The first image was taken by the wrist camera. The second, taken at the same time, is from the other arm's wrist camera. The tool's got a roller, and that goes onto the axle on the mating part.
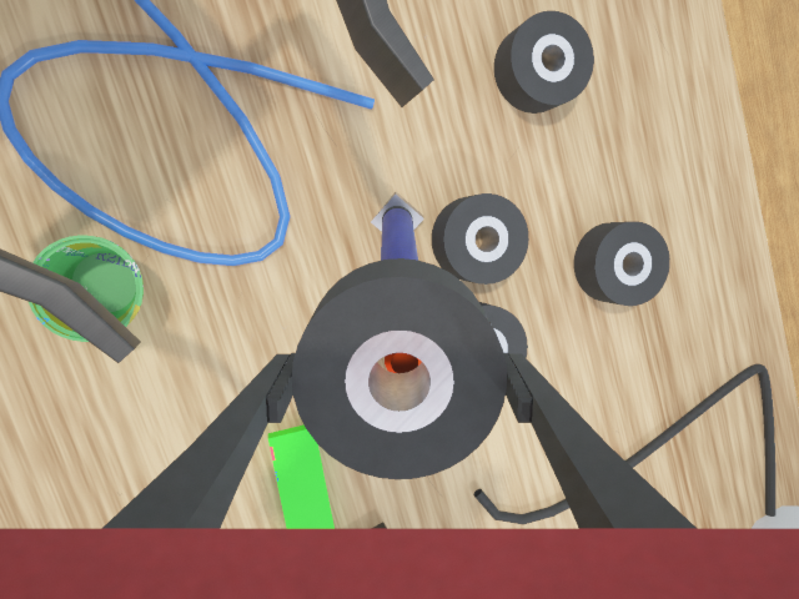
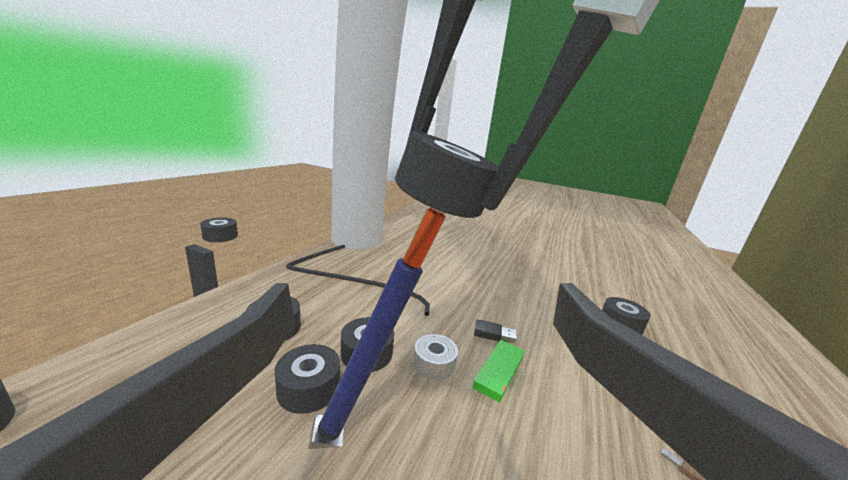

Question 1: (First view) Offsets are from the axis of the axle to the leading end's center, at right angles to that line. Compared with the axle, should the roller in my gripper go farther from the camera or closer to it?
It should go farther from the camera.
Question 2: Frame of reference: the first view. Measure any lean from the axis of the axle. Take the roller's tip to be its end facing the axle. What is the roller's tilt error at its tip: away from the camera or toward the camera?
The tip is off by 7° away from the camera.
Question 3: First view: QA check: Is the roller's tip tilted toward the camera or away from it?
The tip is tilted 7° away from the camera.
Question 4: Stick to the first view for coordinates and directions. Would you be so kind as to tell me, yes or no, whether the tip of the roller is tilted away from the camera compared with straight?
Yes
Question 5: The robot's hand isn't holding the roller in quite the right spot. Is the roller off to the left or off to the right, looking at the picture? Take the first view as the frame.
It's off to the left.
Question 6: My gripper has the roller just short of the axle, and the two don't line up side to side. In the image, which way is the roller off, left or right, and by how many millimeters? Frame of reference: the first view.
Left, 0.9 mm
